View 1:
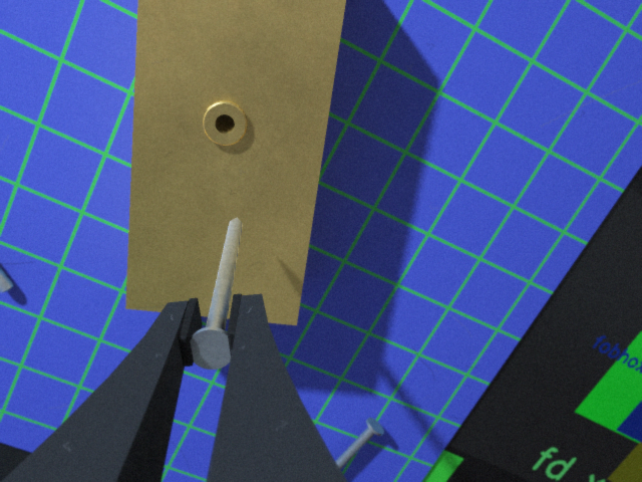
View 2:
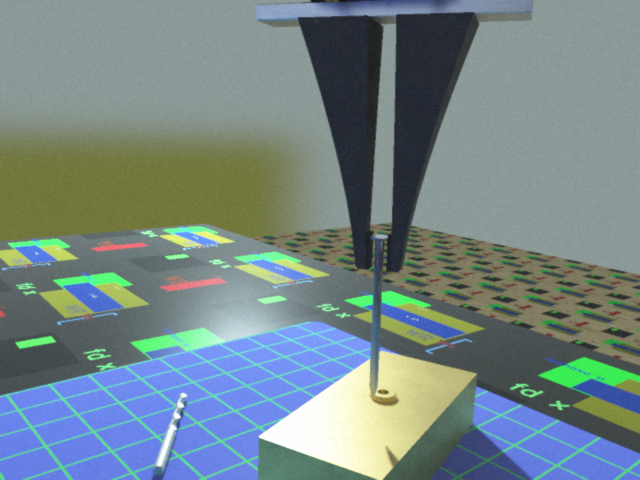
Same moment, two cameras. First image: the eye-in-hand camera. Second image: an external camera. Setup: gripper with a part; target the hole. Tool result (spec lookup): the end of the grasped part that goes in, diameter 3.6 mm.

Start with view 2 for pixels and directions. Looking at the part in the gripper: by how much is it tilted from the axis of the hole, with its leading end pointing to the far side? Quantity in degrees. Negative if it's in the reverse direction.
0

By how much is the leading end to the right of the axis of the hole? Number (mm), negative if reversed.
-4.1

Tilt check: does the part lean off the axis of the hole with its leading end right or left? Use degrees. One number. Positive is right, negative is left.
1

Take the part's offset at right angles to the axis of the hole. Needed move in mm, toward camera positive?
-23.8 mm

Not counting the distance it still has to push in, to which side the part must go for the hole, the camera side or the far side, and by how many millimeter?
To the far side, 23.8 mm.

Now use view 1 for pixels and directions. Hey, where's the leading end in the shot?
(237, 218)

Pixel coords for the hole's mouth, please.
(224, 124)

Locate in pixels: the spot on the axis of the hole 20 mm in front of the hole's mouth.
(218, 141)

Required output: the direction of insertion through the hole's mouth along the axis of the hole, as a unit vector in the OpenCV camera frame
[-0.07, -0.37, 0.93]

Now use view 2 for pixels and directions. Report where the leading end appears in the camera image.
(373, 398)

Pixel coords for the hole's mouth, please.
(383, 391)

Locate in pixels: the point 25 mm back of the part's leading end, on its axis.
(375, 340)

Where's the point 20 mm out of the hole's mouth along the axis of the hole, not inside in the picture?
(385, 349)

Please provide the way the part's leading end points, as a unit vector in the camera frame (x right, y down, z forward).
[-0.02, 0.98, 0.19]

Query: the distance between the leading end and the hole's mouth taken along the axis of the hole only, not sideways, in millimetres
7.6

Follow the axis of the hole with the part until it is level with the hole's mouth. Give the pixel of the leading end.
(372, 416)

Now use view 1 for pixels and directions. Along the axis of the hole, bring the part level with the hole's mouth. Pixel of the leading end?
(238, 209)
